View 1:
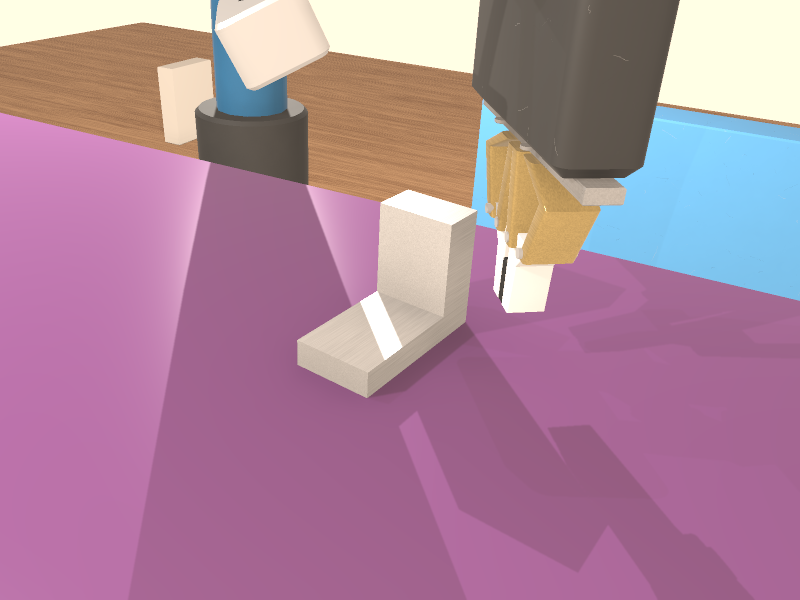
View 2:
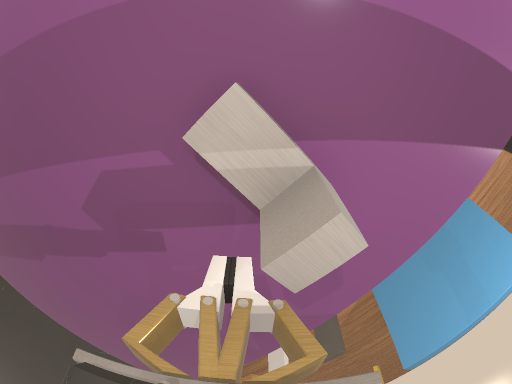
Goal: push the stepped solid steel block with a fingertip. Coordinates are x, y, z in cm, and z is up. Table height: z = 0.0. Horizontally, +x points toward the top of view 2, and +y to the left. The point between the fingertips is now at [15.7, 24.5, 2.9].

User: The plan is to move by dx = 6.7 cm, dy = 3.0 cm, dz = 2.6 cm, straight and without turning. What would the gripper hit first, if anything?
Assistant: Nothing

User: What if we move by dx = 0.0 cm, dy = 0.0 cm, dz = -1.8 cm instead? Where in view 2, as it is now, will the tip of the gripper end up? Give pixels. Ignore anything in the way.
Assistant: [234, 247]
